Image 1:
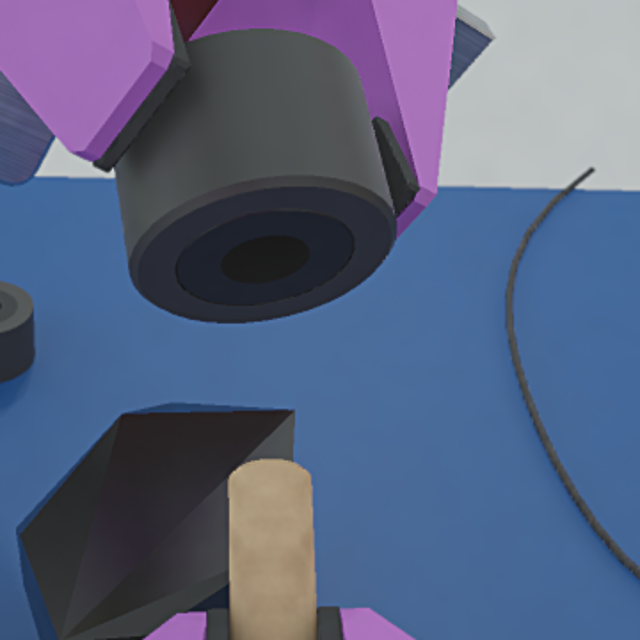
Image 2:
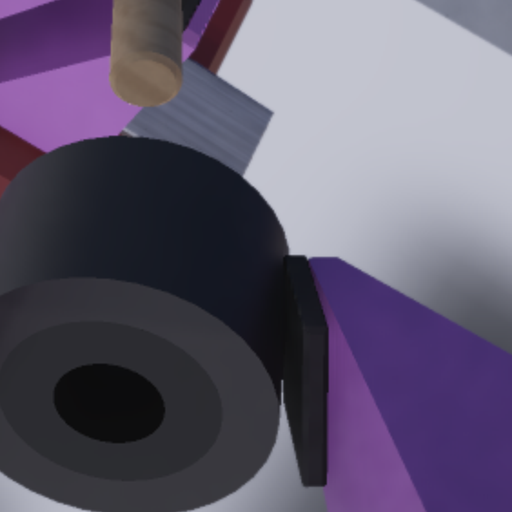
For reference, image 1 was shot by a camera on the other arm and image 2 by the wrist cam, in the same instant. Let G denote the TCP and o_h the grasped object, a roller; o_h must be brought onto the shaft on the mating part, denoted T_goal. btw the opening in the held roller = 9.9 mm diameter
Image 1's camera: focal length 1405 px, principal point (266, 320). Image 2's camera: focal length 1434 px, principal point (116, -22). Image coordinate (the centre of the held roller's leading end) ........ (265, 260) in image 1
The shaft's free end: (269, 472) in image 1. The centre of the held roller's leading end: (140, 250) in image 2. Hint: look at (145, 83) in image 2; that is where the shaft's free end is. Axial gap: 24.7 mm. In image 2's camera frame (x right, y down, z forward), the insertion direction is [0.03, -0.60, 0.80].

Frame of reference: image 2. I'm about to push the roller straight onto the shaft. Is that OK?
Not yet. Swing the roller's tail end 7° to the right and 5° further from the camera, pivoting on its leading end. Then slide it straight on.
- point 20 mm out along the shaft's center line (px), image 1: (265, 299)
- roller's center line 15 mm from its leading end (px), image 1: (243, 148)
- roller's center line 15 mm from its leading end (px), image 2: (117, 362)
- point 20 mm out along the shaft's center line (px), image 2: (142, 212)
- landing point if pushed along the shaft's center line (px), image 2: (144, 86)
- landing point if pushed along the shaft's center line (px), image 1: (271, 470)

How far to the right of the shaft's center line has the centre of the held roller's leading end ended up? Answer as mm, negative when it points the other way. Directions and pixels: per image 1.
+0.1
